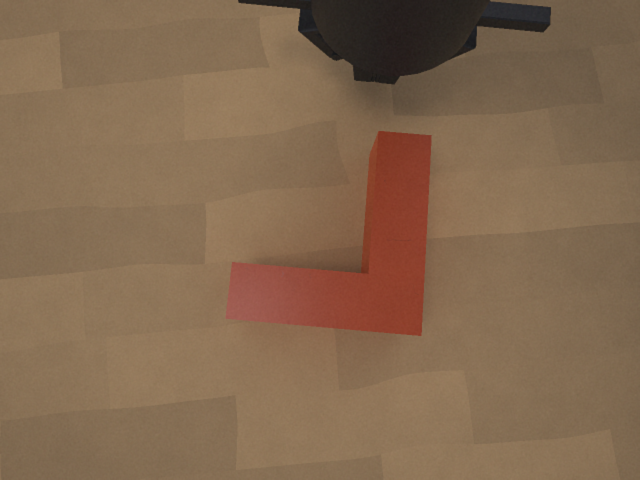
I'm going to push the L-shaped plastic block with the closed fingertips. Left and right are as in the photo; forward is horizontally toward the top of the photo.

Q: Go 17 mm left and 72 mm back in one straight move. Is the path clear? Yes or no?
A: No
